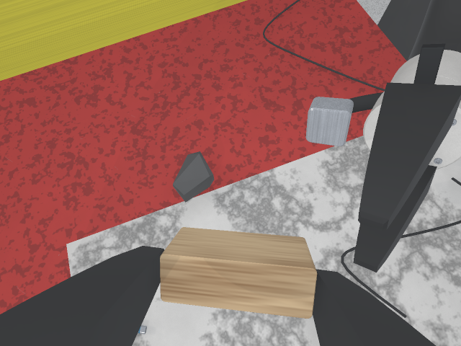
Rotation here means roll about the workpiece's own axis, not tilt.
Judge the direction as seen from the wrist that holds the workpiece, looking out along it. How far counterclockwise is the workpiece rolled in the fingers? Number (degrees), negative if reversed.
4
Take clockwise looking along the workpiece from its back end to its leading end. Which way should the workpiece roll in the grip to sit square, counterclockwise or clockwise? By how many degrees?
clockwise, 4°
